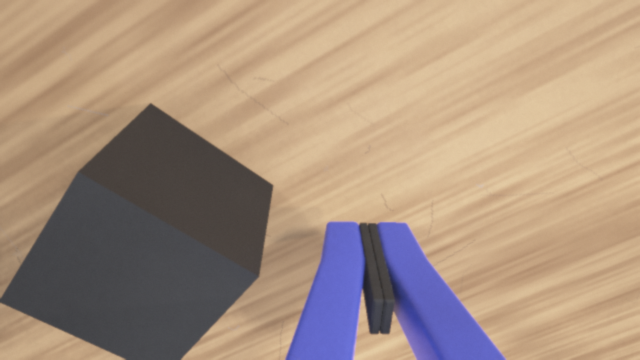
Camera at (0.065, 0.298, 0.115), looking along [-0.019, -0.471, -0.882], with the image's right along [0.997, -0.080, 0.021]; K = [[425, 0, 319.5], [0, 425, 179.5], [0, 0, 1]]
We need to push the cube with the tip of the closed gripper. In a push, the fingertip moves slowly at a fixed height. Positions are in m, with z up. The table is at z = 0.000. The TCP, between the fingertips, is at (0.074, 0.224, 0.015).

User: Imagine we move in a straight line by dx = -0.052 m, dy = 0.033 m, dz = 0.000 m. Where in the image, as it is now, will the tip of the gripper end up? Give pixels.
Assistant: (157, 148)

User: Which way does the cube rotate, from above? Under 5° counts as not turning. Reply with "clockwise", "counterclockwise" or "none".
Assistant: counterclockwise

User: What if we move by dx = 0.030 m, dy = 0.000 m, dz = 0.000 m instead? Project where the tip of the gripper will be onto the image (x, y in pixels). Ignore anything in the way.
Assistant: (470, 229)

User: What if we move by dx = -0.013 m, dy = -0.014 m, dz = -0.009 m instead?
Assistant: (323, 258)

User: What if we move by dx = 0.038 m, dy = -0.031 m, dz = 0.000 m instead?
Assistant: (488, 306)
